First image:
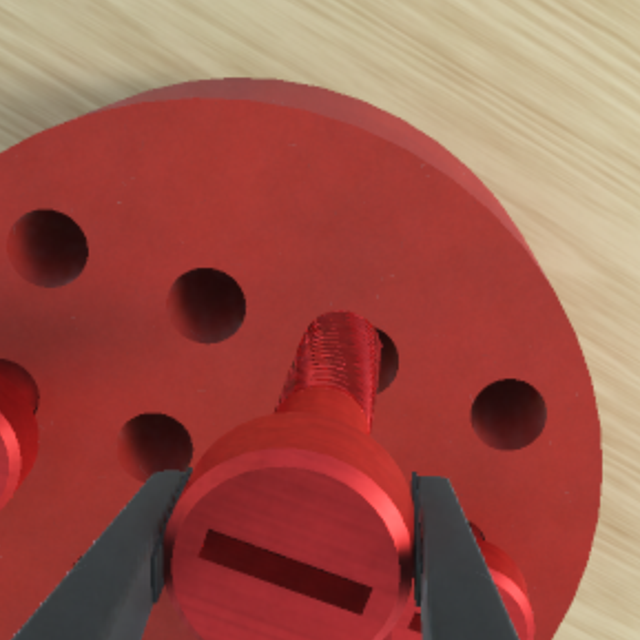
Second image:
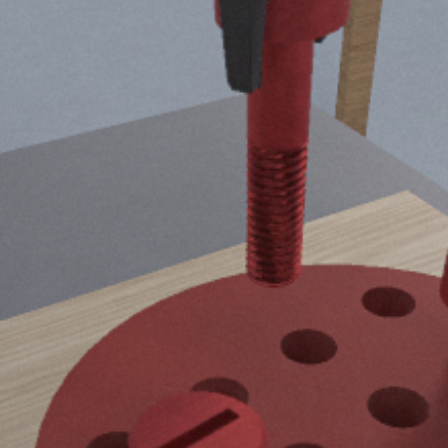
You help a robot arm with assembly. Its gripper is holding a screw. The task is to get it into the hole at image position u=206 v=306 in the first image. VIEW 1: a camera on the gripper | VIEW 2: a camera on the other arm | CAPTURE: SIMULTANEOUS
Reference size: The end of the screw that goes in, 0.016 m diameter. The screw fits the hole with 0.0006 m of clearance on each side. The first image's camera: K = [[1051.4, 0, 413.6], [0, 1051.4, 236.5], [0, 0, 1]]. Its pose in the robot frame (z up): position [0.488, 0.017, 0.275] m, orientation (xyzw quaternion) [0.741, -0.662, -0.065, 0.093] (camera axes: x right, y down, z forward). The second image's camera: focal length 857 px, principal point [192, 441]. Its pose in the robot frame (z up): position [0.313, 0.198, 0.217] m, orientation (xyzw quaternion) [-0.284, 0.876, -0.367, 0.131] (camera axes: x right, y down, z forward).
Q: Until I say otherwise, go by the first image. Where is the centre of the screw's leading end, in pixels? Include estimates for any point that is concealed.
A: [341, 347]
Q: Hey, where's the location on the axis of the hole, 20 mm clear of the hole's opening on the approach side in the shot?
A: [189, 335]
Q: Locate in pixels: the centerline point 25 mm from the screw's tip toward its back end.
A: [329, 395]
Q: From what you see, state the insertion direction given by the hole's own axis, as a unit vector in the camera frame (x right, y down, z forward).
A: [-0.03, -0.22, 0.97]
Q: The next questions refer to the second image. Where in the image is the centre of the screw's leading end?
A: [273, 272]
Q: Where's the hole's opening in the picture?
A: [218, 396]
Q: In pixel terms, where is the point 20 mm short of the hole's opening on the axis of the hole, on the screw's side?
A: [218, 340]
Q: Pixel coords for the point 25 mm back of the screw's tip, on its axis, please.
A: [275, 192]
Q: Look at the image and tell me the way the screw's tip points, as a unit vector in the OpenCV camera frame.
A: [0.04, 0.69, 0.72]
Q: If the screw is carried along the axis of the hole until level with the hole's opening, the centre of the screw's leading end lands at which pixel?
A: [269, 340]
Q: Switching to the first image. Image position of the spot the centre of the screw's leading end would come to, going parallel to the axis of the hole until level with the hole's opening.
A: [345, 311]
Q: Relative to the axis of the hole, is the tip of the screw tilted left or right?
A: Right
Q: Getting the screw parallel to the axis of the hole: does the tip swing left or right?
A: Left
